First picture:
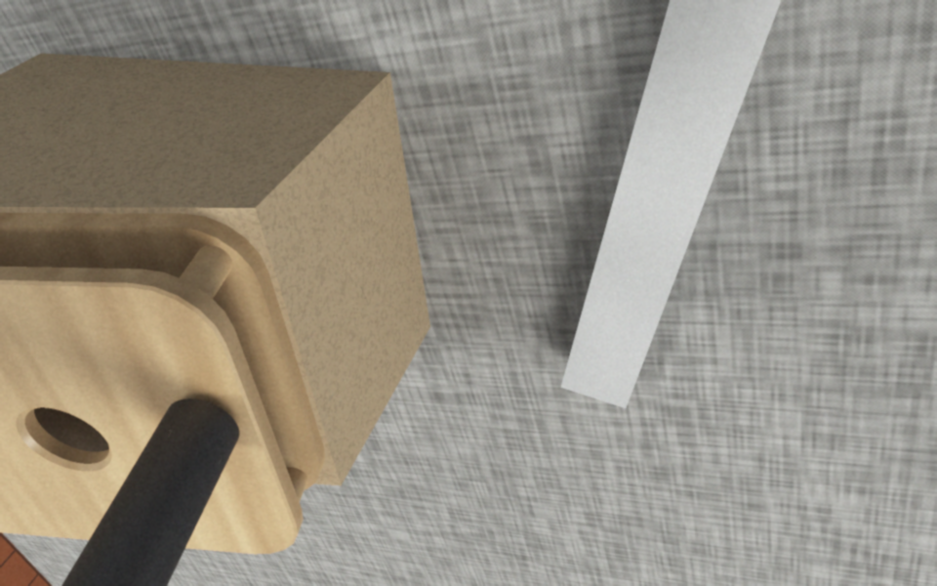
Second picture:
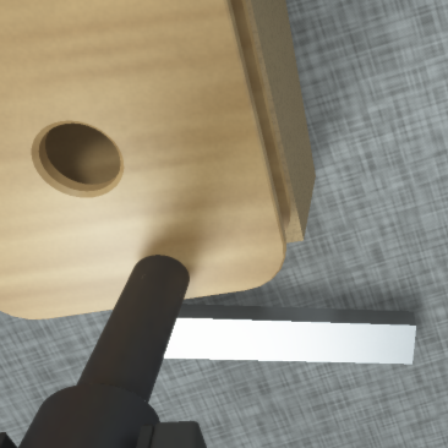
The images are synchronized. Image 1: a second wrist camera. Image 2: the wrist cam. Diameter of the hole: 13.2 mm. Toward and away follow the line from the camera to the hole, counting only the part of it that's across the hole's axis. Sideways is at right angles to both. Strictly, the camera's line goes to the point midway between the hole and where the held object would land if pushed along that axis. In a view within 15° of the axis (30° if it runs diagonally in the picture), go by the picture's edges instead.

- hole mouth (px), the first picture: (64, 440)
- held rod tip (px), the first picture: (203, 424)
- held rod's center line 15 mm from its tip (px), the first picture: (154, 515)
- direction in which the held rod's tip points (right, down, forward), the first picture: [0.14, -0.63, 0.77]
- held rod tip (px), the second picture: (161, 277)
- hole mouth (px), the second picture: (78, 160)
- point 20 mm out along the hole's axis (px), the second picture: (22, 226)
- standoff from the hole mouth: 1 mm
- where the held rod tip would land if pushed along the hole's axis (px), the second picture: (162, 273)
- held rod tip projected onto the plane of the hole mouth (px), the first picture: (206, 418)
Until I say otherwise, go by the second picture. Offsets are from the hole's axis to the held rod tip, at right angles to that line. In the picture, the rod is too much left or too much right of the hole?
Too much right
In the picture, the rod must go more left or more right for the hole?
More left
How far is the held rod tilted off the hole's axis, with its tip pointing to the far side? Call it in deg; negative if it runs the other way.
0
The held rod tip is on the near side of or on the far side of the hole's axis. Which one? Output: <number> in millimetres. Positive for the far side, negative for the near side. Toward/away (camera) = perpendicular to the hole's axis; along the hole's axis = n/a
+15
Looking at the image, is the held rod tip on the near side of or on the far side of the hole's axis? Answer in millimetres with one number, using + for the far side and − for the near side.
+15
